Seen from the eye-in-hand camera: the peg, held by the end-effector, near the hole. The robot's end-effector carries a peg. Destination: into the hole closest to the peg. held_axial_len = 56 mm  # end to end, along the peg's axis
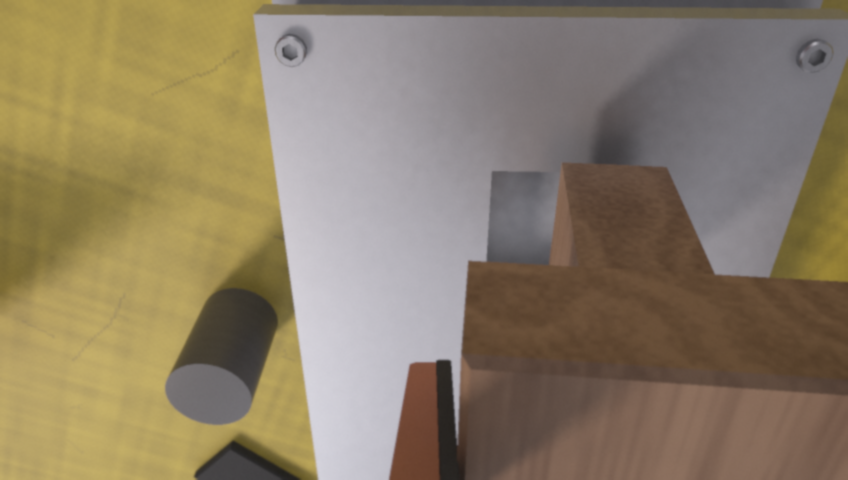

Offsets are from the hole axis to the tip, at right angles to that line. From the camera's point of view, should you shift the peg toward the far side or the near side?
The far side
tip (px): (599, 245)

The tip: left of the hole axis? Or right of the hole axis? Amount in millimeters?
right, 11.4 mm

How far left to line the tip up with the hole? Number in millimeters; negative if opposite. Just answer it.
11.4
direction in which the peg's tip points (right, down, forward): [0.10, -0.55, 0.83]
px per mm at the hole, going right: 5.2

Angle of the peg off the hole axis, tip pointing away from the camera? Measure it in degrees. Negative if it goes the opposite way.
1
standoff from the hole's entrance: 7.0 mm

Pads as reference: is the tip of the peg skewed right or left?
right
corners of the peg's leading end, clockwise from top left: (561, 162), (666, 166), (632, 318), (542, 312)
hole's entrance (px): (536, 251)

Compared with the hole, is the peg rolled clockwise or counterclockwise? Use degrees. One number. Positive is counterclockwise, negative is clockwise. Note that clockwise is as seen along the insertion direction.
0

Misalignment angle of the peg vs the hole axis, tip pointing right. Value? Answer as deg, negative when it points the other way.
3

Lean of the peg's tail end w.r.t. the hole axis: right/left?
left
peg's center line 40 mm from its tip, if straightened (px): (657, 419)

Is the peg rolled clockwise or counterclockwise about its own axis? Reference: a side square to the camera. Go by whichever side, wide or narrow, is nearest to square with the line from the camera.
clockwise
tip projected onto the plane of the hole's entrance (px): (592, 224)
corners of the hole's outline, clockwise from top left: (491, 170), (599, 172), (575, 320), (482, 318)
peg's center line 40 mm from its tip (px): (637, 417)
